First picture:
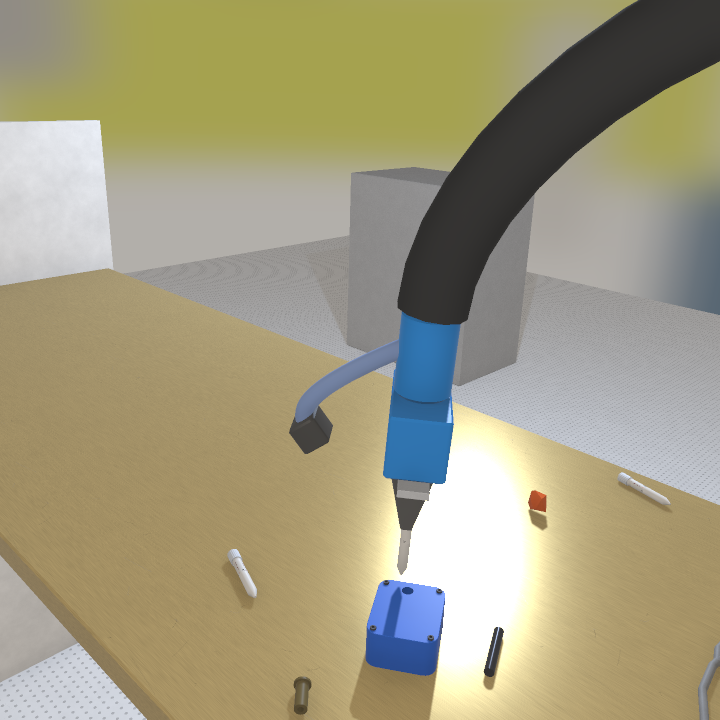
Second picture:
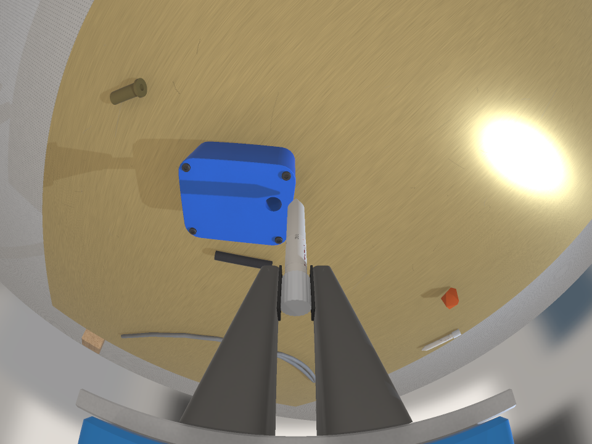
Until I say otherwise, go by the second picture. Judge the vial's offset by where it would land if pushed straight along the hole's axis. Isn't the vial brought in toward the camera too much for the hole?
Yes
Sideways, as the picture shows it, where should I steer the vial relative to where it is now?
Further left
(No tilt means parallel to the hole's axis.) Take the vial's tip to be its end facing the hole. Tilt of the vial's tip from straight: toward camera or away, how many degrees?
Toward, 3°
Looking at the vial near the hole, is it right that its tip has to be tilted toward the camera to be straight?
No
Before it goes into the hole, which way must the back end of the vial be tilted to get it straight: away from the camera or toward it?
The back end must be tilted 3° toward the camera.
